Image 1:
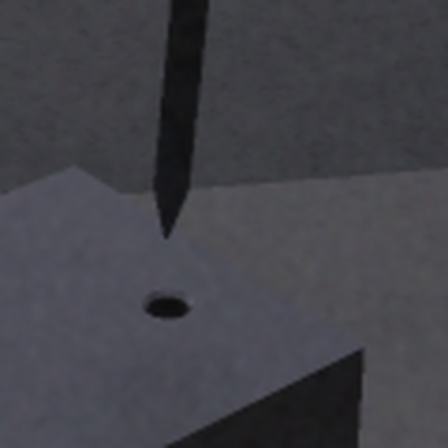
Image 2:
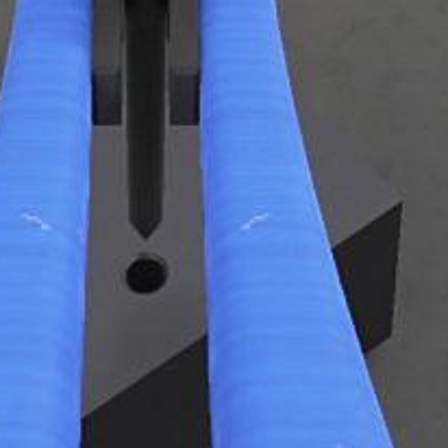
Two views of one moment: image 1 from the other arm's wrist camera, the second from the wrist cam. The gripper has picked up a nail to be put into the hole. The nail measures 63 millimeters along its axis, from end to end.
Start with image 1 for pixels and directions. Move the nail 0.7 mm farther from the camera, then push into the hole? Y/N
No. That move goes the wrong way. Swing the nail's back end 5° left and 5° closer to the camera, pivoting on its tip. Move the nail 0.7 mm closer to the camera. Then push it straight in.
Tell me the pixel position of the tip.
[166, 237]
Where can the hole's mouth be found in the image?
[168, 304]
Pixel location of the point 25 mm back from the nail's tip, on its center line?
[188, 15]
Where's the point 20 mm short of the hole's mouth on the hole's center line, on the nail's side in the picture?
[169, 141]
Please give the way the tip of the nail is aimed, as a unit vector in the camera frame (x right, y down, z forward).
[-0.08, 0.89, 0.46]
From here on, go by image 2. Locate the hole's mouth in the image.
[144, 272]
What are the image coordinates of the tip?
[145, 237]
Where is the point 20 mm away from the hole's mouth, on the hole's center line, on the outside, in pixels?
[129, 183]
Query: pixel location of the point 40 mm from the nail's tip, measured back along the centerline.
[145, 56]
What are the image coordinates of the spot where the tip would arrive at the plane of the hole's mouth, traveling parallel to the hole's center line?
[151, 271]
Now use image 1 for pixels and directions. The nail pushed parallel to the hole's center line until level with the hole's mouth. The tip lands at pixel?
[166, 300]
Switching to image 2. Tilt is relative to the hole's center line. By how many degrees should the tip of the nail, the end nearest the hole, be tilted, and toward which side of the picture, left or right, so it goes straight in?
4° to the right
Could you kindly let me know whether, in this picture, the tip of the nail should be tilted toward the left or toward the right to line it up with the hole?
The tip should be tilted toward the right.
